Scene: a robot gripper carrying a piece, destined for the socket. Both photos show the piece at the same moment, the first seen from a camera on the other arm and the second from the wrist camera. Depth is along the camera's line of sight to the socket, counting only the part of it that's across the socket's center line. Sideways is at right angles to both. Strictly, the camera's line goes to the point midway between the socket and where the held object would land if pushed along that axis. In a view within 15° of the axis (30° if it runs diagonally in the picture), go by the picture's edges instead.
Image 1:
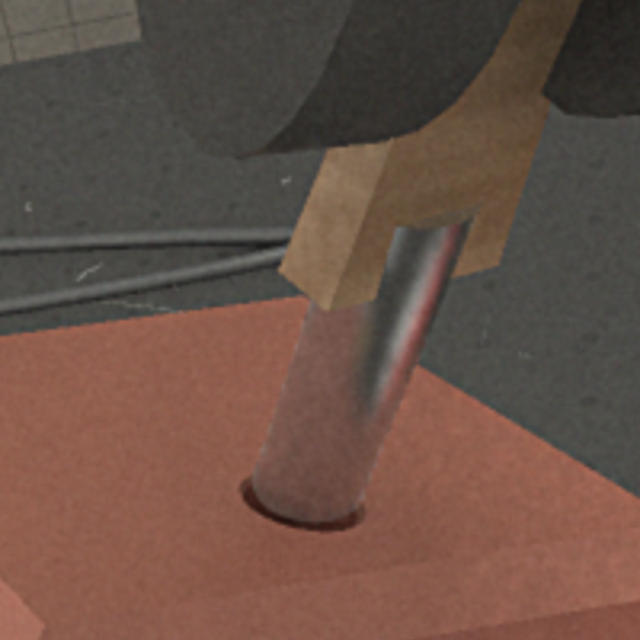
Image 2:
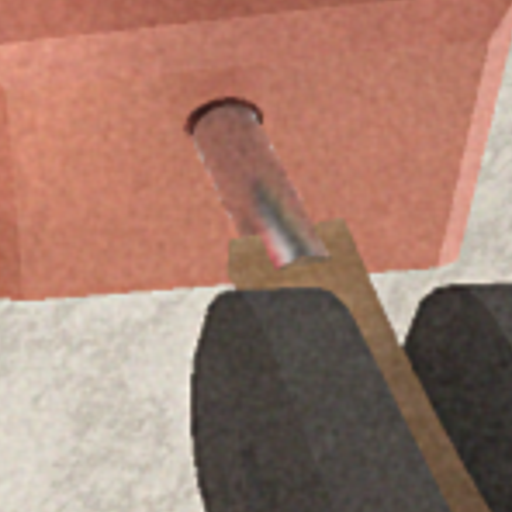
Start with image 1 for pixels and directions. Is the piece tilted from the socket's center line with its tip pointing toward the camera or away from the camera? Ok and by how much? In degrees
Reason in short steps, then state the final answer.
If it were straight, the piece would be seen about 62° from end-on
It's seen about 50° from end-on
Its rear end leans 62 - 50 = 12° toward the camera, so its tip points away from the camera
Answer: Away, 12°
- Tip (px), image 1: (305,490)
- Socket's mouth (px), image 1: (301,500)
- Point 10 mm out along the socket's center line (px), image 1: (385,277)
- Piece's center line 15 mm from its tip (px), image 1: (422,170)
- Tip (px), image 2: (224,129)
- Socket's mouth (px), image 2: (223,123)
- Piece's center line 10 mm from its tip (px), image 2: (279,235)
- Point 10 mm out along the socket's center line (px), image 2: (248,249)
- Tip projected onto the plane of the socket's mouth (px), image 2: (223,123)
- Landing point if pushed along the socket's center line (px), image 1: (301,500)
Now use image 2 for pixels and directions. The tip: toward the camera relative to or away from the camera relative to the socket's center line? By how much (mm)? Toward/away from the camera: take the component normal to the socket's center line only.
0.0 mm
